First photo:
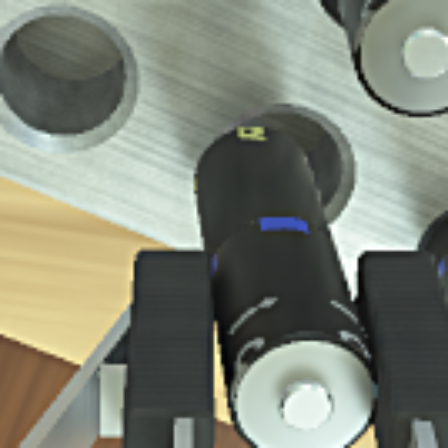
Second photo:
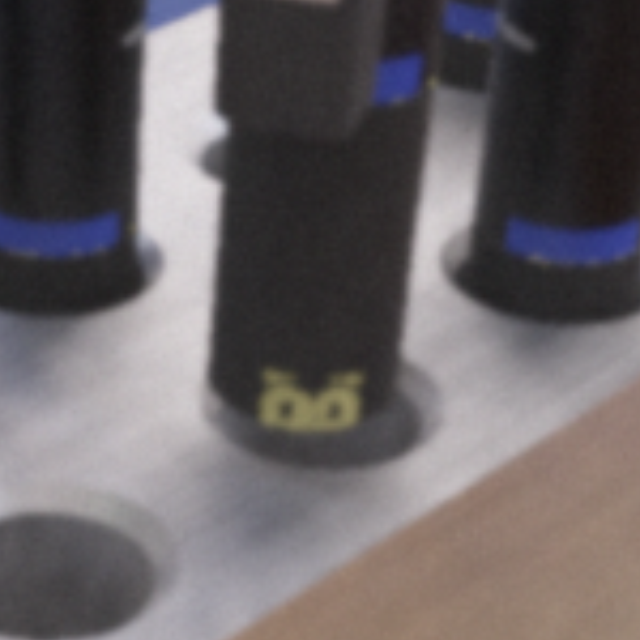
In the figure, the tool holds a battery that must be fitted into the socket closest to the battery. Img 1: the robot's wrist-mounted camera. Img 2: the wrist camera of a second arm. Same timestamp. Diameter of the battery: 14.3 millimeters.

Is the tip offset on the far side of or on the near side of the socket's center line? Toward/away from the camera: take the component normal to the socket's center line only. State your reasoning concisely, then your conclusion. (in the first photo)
The first photo: tip at (252, 180), socket at (280, 174)
The second photo: tip at (300, 384), socket at (321, 400)
Let g be the gap along the axis, d the offset away from the first photo's camera, and s the offset to the right in the first photo
s ≈ -3.5 mm
In the first photo it looks 0.2 mm out along the axis: 0.41 g + 0.91 d + 0.02 s = 0.2
In the second photo it looks 1.0 mm out along the axis: 0.84 g - 0.06 d + 0.54 s = 1.0
Solving: g = 3.4 mm, d = -1.2 mm
Answer: near side

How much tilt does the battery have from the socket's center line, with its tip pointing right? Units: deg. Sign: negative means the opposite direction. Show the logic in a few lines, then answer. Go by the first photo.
Tip at (252, 180)
50 mm back along its center line: (305, 401)
If it were straight, that would be at (268, 404)
The difference has a component of 36.6 px right
At about 10.81 px/mm, that's 36.6 / 10.81 = 3.4 mm
Its back end leans asin(3.4 / 50) = 4° that way, so its tip points left
Answer: -4

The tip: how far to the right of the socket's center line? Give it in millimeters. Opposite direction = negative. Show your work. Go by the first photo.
Tip at (252, 180), socket at (280, 174)
Gap along the axis ≈ 3.3 mm
Pushed straight in, it lands at (251, 168)
Its miss has a component of 28.1 px left
Scale that way ≈ 8.13 px/mm
Offset = 28.1 / 8.13 = 3.5 mm
Answer: -3.5
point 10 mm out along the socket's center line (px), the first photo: (284, 210)
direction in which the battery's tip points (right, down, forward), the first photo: [-0.07, -0.46, 0.89]
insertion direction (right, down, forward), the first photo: [0.00, -0.47, 0.89]
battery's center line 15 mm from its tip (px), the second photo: (319, 199)
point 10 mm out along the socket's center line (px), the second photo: (331, 286)
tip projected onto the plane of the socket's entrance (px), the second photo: (297, 421)
